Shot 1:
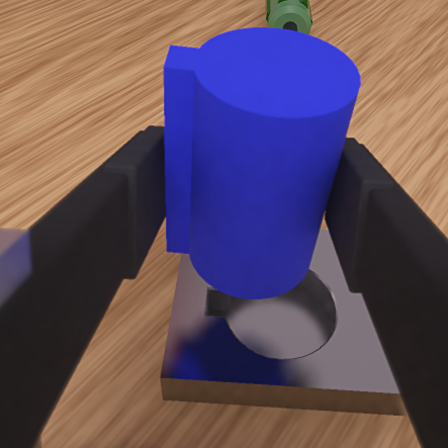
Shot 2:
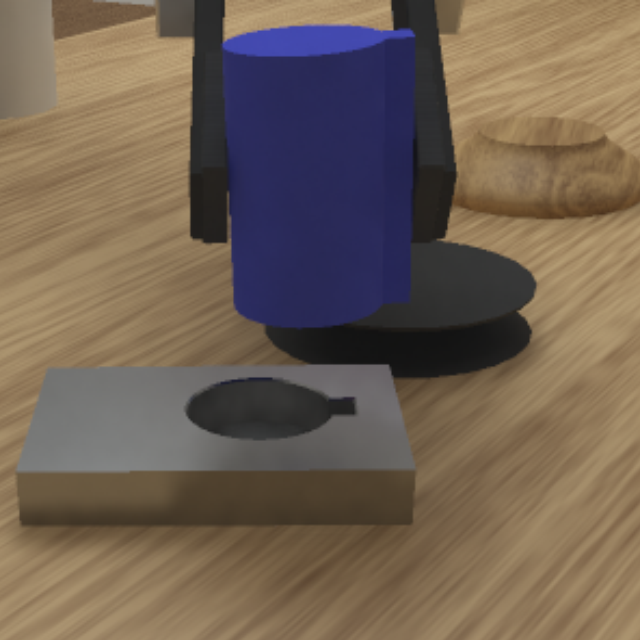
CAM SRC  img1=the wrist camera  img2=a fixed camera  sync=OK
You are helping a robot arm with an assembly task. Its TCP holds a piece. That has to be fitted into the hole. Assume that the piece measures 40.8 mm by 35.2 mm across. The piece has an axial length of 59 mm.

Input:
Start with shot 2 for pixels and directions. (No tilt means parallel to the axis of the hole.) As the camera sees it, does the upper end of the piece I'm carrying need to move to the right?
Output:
Yes

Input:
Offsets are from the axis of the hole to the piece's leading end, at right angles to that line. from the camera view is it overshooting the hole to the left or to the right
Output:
to the right

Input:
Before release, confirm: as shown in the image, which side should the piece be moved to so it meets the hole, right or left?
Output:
Left

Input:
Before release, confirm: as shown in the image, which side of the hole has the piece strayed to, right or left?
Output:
Right
